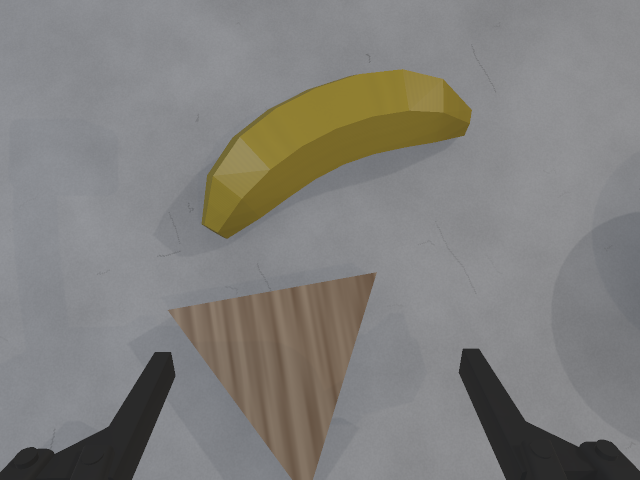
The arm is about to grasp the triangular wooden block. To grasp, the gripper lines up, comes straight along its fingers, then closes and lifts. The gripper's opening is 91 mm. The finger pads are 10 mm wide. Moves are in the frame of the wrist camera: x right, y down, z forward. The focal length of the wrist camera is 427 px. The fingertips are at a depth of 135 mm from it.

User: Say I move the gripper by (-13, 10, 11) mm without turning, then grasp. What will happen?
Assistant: It slips out as the fingers close.
